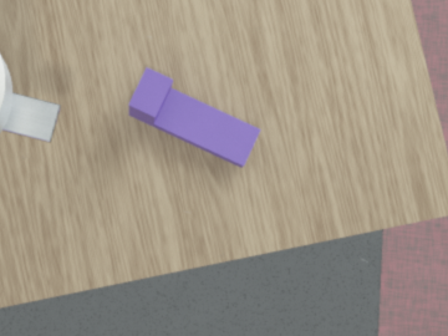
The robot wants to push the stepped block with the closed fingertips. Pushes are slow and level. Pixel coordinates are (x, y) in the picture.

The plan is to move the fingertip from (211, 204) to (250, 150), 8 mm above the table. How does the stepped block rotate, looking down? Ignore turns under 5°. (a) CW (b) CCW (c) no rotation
b

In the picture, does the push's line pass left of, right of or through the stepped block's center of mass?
Right of it

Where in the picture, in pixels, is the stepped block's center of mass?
(179, 114)

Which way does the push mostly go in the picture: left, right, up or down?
up
